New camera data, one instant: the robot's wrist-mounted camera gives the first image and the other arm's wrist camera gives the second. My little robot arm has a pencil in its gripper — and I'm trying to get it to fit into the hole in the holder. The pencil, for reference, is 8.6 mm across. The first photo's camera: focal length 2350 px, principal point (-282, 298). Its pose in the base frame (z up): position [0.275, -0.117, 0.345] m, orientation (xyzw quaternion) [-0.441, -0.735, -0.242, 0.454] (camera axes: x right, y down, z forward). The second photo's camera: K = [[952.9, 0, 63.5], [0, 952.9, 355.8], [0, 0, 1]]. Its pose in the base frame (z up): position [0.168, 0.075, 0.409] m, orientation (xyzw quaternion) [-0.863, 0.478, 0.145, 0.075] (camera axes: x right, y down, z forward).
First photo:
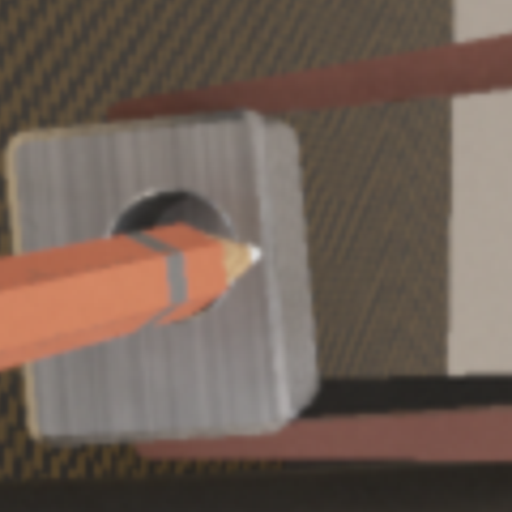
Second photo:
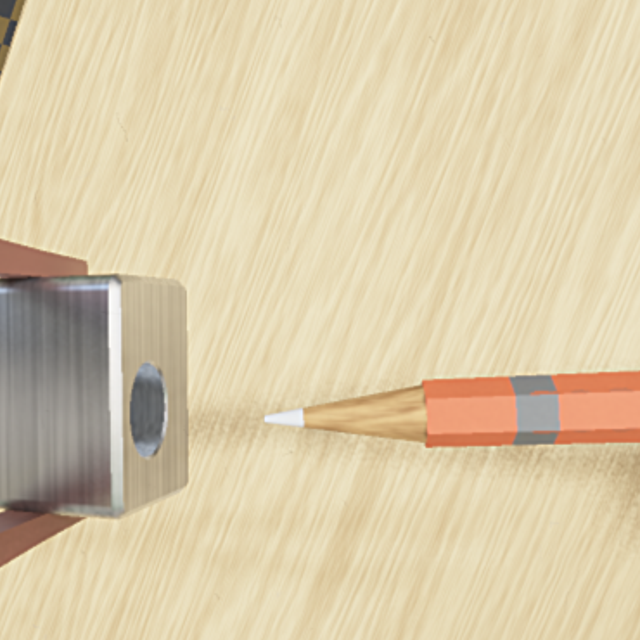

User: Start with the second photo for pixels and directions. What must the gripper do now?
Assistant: Swing the pencil's rear end 4 degrees down in the image and 13 degrees towards the camera, pivoting on its leading end. Move the pencil 12 mm away from the camera. Then push it straight in.
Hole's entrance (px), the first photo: (170, 255)
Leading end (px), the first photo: (256, 252)
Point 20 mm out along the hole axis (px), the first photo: (143, 258)
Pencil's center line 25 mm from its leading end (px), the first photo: (166, 274)
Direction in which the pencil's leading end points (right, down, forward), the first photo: [0.52, -0.10, 0.85]
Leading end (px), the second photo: (264, 419)
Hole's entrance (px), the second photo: (149, 409)
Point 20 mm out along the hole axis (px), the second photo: (278, 413)
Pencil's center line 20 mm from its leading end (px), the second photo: (425, 413)
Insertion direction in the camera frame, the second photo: [-0.88, 0.00, 0.47]
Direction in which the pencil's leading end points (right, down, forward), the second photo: [-0.97, 0.05, 0.26]
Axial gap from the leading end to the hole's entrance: 21 mm
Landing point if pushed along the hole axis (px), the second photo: (118, 414)
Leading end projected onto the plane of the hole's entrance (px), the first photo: (276, 250)
